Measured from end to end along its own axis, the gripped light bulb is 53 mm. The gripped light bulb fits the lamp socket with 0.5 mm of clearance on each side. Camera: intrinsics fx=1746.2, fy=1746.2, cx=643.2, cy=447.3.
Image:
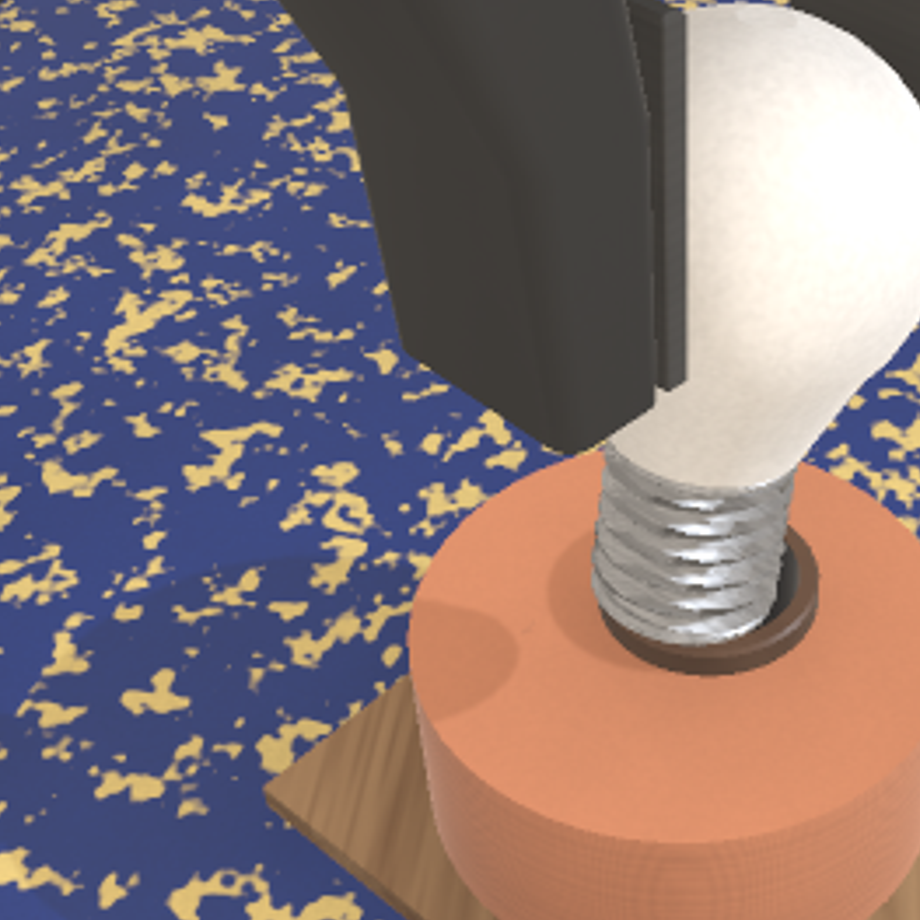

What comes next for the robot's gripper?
Swing the gripped light bulb's tail end 7.0 degrees left and 8.1 degrees to the near side, pivoting on its leading end. Shift the gripped light bulb 2.5 mm right and 12.7 mm to the far side. Then guide it straight in.
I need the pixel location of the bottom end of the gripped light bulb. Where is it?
x=681, y=589
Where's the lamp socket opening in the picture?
x=708, y=572
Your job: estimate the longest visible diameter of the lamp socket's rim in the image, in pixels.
182 px
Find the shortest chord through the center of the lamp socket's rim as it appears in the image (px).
129 px
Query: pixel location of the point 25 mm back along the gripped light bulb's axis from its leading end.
x=717, y=348
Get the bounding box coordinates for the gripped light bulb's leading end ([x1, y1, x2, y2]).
[596, 539, 766, 644]
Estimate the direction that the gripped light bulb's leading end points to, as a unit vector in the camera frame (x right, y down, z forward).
[-0.11, 0.83, 0.54]
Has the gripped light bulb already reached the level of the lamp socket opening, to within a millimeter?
no
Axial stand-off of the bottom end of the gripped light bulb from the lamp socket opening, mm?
10.4 mm
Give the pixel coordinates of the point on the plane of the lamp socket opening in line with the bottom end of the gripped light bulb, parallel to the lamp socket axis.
x=681, y=668
